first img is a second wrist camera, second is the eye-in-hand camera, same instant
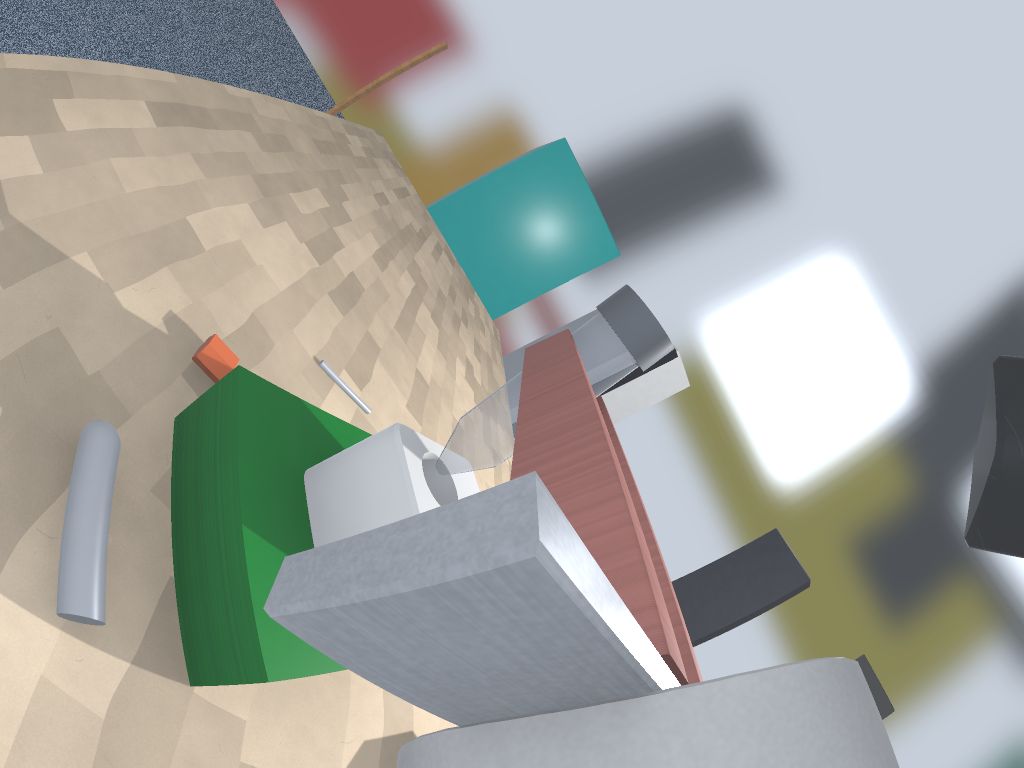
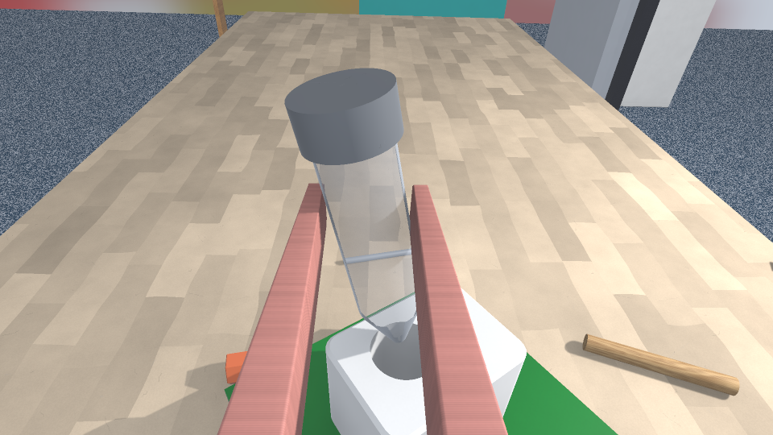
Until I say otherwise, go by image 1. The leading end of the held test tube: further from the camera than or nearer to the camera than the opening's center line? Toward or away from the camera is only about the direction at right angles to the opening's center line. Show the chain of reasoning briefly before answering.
Image 1: tip at [440, 469], opening at [440, 481]
Image 2: tip at [398, 336], opening at [404, 349]
Let g be the gap along the axis, d the offset away from image 1's camera, and s the offset downward in image 1
s ≈ -4.3 mm
In image 1 it looks 1.9 mm out along the axis: 0.92 g + 0.39 d + 0.01 s = 1.9
In image 2 it looks 4.3 mm out along the axis: 0.59 g + 0.73 d - 0.35 s = 4.3
Solving: g = 0.7 mm, d = 3.2 mm
=> further
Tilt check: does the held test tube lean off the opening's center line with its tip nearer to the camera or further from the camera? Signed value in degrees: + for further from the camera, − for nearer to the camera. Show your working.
If it were straight, the held test tube would be seen about 68° from end-on
It's seen about 61° from end-on
Its tail end leans 68 - 61 = 7° nearer to the camera, so its tip points further from the camera
=> 7
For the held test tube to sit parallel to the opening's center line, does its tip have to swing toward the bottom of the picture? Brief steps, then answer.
Tip at [440, 469]
50 mm back along its center line: [543, 395]
If it were straight, that would be at [557, 414]
The difference has a component of 22.5 px toward the top of the picture
At about 2.8 px/mm, that's 22.5 / 2.8 = 8.0 mm
Its tail end leans asin(8.0 / 50) = 9° that way, so its tip points toward the bottom of the picture
=> no
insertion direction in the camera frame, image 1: [-0.88, 0.44, 0.16]
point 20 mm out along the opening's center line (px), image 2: [407, 312]
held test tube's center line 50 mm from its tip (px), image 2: [374, 234]
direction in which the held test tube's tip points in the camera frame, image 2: [0.17, 0.79, 0.60]
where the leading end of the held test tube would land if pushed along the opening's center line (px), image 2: [398, 337]
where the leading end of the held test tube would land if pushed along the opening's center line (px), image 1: [438, 470]
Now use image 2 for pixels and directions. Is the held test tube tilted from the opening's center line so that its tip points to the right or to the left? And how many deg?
right, 11°
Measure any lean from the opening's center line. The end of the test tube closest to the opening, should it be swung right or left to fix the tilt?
It should be swung left.
